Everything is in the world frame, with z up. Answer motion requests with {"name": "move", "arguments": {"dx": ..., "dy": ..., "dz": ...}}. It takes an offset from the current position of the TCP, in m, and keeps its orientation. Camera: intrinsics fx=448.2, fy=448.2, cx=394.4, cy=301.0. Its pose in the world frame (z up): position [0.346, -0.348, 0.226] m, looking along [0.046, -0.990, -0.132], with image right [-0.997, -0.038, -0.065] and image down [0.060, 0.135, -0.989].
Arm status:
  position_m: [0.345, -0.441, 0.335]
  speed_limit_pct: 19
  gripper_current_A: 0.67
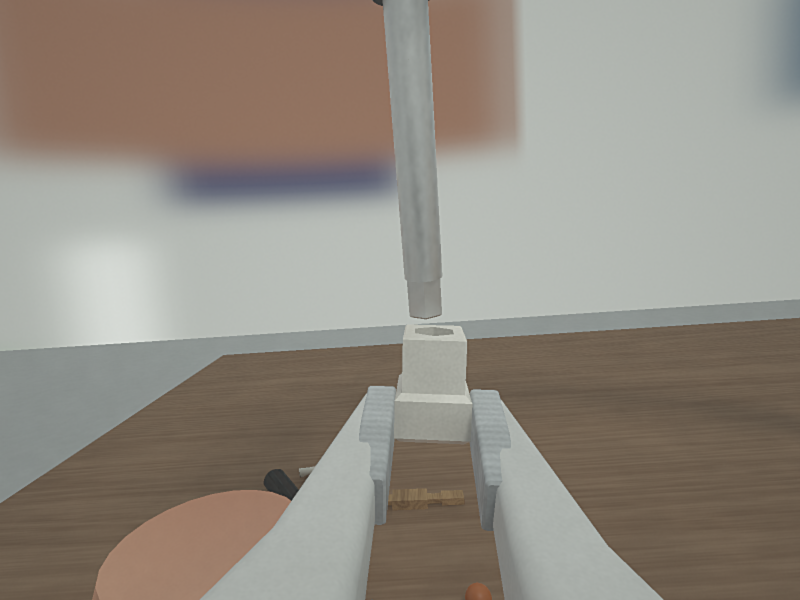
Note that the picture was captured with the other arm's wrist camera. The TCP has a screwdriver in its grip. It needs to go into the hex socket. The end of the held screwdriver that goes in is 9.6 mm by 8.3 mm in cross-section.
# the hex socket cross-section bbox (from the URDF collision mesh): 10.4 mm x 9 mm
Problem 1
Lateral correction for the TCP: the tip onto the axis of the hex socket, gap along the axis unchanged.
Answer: {"name": "move", "arguments": {"dx": -0.002, "dy": 0.012, "dz": 0.000}}
